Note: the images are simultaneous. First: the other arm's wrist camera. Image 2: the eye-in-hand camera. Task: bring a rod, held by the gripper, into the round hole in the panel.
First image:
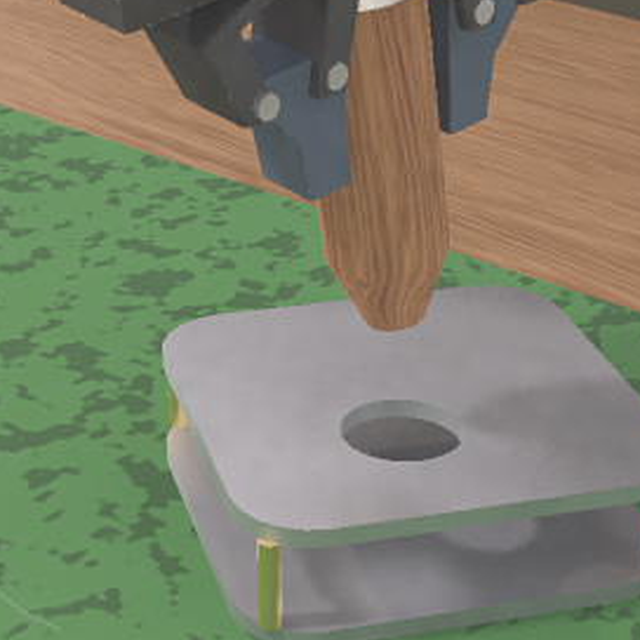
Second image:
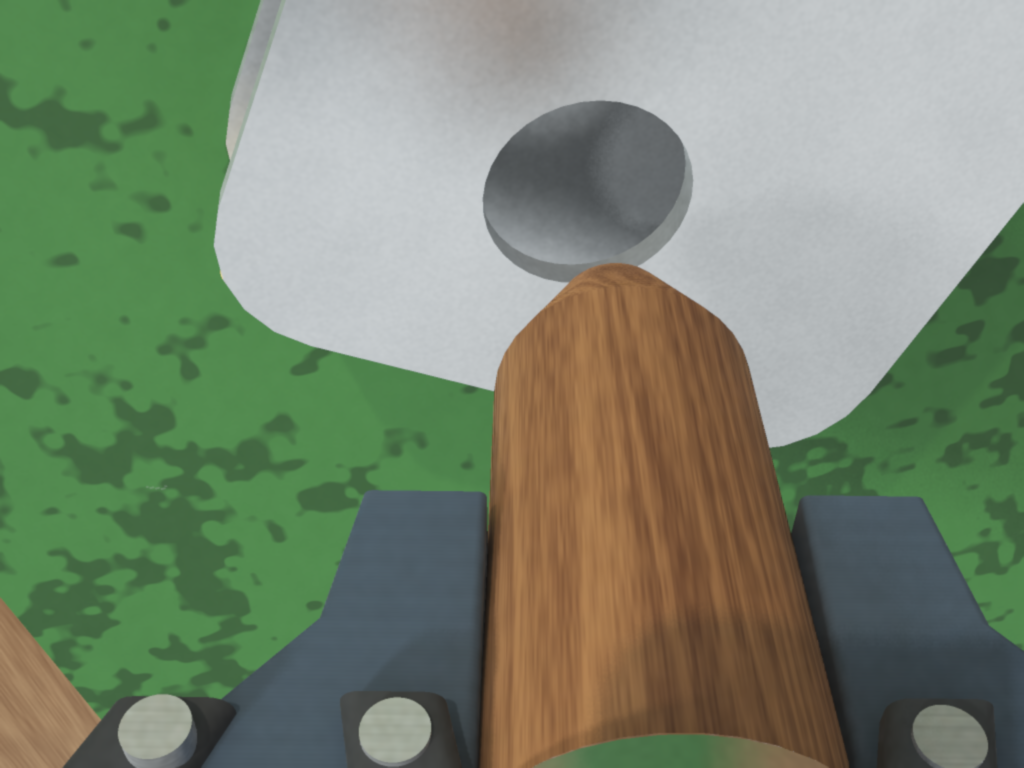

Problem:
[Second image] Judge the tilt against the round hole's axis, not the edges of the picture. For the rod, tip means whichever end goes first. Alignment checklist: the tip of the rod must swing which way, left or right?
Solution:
left
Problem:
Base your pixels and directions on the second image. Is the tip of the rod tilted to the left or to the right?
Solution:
The tip is tilted to the right.
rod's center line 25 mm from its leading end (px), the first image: [381, 198]
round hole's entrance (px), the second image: [588, 197]
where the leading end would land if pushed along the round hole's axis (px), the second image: [575, 183]
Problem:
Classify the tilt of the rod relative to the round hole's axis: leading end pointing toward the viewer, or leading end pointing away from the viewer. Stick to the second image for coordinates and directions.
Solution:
away
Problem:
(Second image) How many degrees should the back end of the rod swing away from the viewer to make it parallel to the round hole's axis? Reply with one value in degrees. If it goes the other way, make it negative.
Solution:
+7
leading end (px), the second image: [613, 312]
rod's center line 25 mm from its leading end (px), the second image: [628, 464]
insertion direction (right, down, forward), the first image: [0.00, 0.78, 0.63]
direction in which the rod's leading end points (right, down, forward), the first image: [0.16, 0.76, 0.63]
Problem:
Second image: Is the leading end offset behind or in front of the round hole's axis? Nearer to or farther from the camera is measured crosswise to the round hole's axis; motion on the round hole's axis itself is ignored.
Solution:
in front
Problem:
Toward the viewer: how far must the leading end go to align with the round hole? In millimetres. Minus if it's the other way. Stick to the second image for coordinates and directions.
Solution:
-2
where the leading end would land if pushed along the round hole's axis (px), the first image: [389, 428]
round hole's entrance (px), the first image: [401, 429]
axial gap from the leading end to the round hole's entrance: 25 mm
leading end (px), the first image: [395, 316]
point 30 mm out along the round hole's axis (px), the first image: [409, 297]
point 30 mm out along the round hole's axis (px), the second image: [636, 352]
